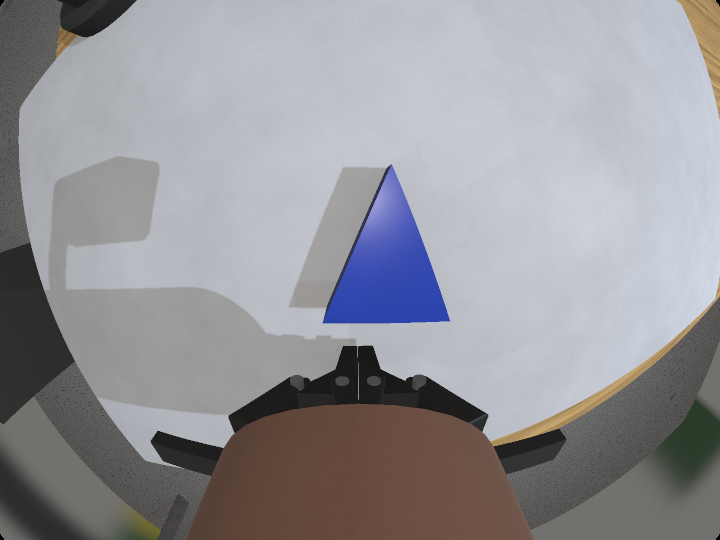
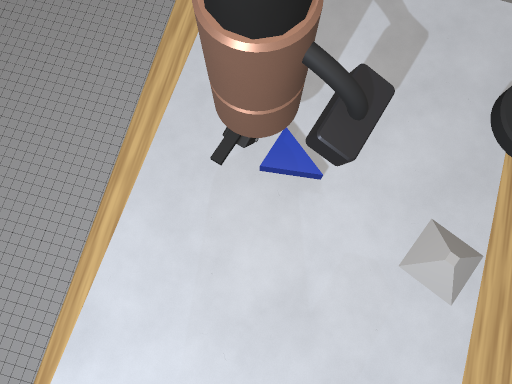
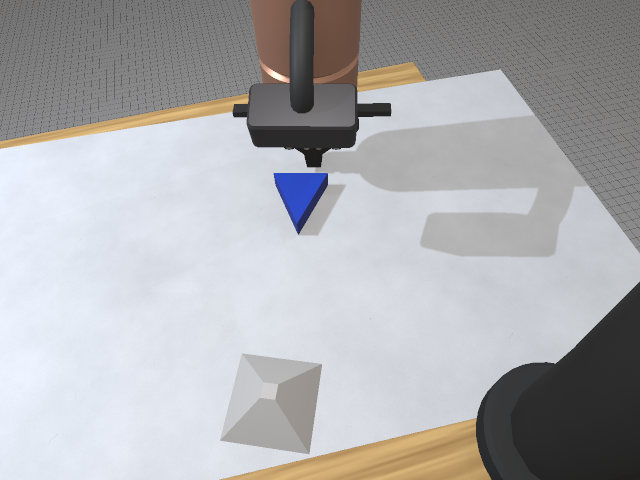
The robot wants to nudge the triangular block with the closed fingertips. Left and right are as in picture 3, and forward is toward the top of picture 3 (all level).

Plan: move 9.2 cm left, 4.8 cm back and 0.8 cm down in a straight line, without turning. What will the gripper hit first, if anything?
The triangular block
